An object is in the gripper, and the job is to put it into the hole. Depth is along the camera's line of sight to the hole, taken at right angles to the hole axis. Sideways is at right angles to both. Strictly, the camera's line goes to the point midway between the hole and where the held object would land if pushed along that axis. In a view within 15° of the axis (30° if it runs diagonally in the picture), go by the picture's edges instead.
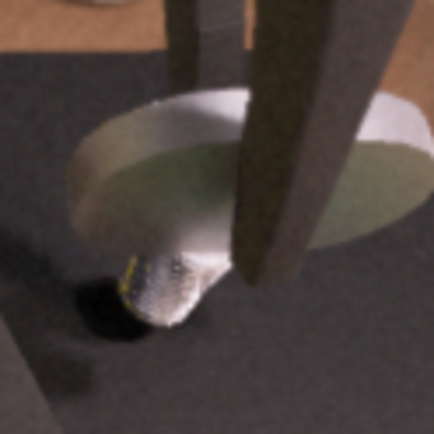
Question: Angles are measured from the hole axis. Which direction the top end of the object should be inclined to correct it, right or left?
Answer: It should be inclined to the left.
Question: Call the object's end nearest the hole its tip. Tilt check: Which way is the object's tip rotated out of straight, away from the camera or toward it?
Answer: The tip is rotated 9° away from the camera.
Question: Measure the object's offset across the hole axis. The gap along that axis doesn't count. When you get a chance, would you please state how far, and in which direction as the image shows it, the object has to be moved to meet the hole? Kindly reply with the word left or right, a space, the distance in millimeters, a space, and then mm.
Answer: left 4.0 mm
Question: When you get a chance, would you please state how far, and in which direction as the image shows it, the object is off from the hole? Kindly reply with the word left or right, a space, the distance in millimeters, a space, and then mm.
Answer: right 4.0 mm
